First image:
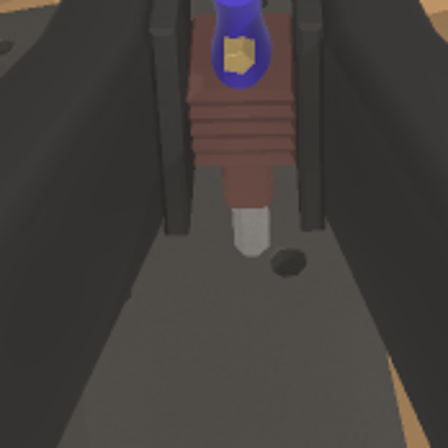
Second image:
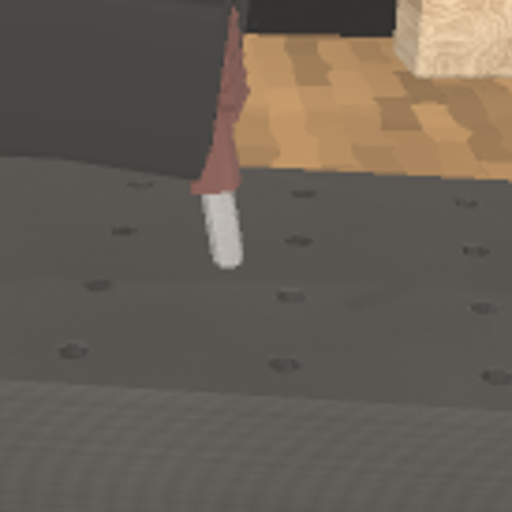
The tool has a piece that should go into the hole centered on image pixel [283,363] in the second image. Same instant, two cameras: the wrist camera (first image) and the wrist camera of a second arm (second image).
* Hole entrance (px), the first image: [288, 261]
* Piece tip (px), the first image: [252, 242]
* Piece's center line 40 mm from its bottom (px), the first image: [239, 13]
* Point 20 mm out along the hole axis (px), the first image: [266, 153]
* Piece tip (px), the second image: [229, 261]
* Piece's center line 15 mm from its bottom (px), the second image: [212, 165]
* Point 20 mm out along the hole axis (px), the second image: [290, 234]
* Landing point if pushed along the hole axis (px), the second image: [227, 349]
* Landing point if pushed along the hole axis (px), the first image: [269, 317]
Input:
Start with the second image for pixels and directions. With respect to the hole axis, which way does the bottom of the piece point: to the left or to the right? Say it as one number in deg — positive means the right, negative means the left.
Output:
10.1
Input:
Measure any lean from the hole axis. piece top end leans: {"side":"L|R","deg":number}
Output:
{"side":"L","deg":10.1}
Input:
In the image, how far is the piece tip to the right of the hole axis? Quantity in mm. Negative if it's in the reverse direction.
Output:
-9
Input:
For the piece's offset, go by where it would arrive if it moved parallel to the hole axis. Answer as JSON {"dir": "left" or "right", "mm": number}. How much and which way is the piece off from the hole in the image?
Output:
{"dir": "left", "mm": 9}
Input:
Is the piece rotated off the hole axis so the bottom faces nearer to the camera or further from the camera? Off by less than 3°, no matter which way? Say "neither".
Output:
Further
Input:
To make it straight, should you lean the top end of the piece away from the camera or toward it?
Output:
away
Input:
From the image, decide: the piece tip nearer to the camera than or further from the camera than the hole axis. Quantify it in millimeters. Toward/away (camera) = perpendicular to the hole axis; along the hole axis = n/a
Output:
Further, 4 mm
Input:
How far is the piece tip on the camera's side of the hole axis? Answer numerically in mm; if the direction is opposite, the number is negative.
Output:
-4
